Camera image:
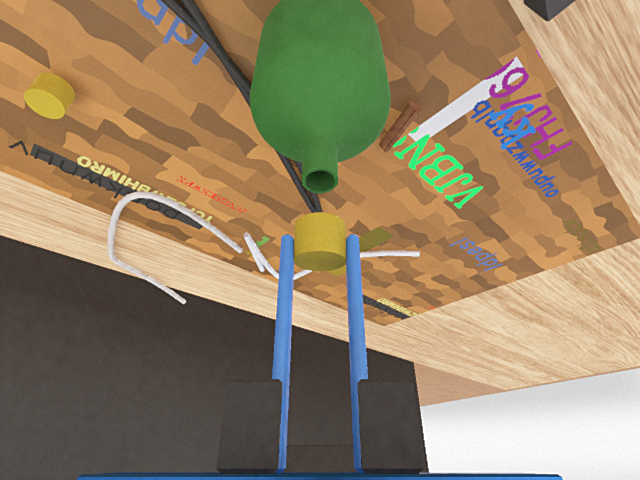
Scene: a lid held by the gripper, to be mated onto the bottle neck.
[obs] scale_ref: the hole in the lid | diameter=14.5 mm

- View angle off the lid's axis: 62°
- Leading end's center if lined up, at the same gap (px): [319, 212]
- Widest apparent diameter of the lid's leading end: 50 px
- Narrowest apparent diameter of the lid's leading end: 24 px
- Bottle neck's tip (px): [319, 181]
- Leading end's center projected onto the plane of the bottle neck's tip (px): [320, 194]
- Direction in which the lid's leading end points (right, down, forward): [0.01, -0.90, 0.44]
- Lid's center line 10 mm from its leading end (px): [319, 251]
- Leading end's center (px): [320, 224]
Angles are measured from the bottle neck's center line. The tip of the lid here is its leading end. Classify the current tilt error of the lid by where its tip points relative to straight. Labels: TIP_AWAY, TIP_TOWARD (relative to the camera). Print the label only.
TIP_TOWARD
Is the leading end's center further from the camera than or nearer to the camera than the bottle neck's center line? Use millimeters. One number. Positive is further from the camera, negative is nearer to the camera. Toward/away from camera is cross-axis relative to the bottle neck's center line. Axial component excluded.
7
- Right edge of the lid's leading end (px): [345, 224]
